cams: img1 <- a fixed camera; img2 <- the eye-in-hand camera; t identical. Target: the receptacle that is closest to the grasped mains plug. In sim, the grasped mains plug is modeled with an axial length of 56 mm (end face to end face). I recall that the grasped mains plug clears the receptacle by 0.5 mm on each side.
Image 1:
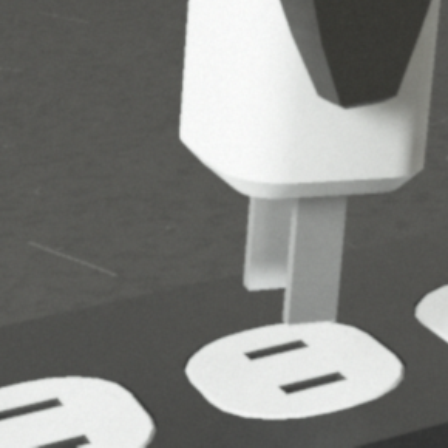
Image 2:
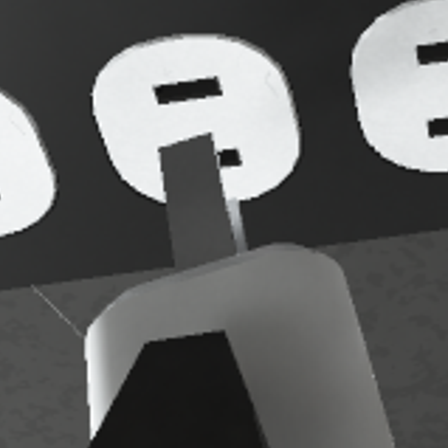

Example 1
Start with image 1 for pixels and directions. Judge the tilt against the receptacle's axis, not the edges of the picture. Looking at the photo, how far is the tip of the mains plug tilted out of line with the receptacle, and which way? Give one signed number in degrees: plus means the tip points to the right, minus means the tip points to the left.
-10°
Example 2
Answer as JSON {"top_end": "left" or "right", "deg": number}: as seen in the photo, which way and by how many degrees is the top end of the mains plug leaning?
{"top_end": "right", "deg": 10}
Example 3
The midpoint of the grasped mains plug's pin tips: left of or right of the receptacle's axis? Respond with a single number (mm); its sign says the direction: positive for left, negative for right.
0.0
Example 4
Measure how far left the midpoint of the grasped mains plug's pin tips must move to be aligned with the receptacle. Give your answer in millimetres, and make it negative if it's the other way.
0.0
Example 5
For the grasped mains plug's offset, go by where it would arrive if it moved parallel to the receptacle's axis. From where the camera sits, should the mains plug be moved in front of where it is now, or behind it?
in front
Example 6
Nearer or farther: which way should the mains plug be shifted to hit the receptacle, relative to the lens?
Nearer
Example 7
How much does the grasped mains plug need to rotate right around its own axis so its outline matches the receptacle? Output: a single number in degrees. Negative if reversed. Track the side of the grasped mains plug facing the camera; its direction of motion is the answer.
-2
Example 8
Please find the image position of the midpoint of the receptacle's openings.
[294, 366]
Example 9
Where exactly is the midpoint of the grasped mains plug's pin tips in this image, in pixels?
[288, 305]
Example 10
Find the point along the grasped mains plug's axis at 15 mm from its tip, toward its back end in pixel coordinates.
[298, 189]
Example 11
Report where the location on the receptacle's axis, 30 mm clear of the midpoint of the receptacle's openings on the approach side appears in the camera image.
[272, 133]
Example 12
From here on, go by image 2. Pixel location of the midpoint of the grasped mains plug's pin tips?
[199, 174]
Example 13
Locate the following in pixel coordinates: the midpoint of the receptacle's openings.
[198, 126]
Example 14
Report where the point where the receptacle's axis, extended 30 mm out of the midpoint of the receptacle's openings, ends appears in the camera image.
[195, 368]
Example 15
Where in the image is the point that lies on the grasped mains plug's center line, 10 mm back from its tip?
[213, 252]
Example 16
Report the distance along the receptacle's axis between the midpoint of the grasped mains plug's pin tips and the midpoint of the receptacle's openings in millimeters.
7.7 mm
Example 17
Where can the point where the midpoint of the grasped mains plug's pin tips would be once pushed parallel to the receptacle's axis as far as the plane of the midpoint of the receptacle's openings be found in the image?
[199, 122]
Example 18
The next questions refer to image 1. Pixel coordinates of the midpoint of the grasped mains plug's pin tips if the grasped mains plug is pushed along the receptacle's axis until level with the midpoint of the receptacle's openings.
[294, 363]
